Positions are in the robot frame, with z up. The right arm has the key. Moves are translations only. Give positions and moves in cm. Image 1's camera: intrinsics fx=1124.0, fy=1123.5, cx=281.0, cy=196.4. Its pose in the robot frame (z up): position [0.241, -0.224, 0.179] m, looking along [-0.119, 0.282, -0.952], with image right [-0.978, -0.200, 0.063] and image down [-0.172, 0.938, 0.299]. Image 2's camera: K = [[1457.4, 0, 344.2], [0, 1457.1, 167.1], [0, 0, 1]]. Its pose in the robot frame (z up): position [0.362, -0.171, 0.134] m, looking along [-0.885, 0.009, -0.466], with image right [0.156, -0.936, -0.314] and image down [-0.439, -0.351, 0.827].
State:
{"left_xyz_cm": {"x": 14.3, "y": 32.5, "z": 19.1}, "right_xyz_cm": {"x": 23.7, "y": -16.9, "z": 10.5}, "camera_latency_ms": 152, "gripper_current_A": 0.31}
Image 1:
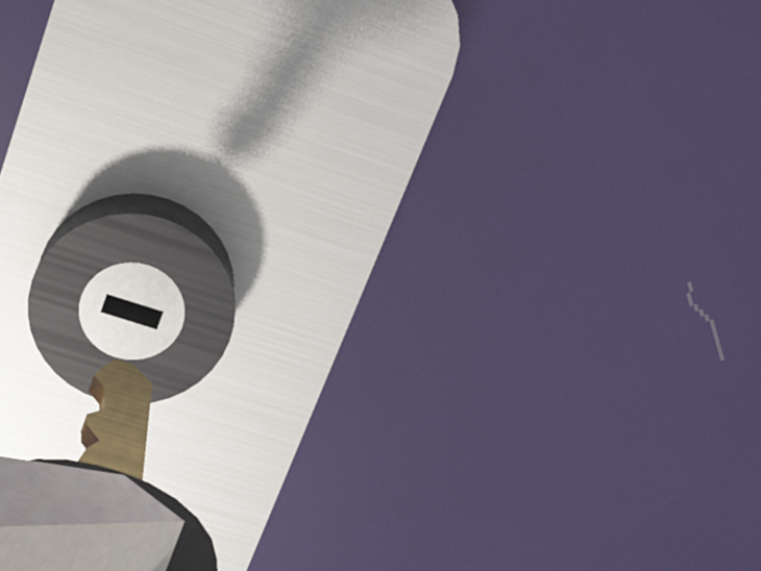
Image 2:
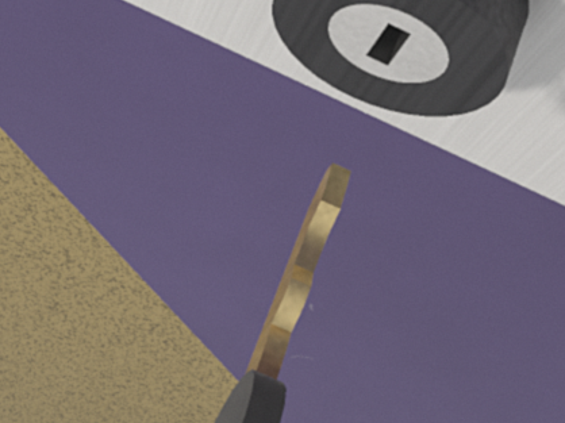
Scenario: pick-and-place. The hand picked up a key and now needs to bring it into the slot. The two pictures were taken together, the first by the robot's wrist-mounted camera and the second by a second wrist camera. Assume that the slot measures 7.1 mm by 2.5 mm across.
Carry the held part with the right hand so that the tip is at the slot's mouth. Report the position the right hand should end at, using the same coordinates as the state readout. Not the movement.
{"x": 23.7, "y": -16.9, "z": 9.0}

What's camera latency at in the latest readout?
152 ms
